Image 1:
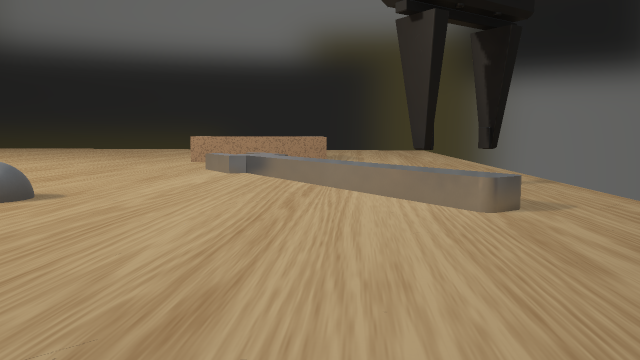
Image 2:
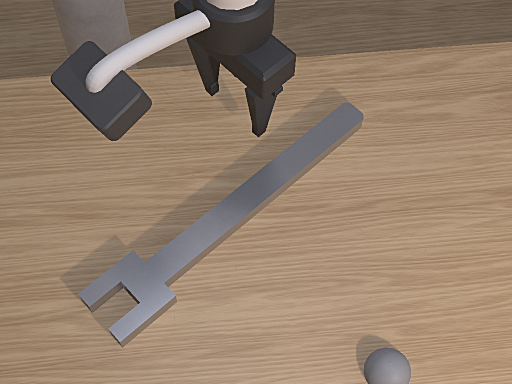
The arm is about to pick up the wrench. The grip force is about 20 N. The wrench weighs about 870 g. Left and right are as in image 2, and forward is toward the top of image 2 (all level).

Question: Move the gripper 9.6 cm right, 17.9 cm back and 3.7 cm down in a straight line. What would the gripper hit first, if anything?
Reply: The wrench
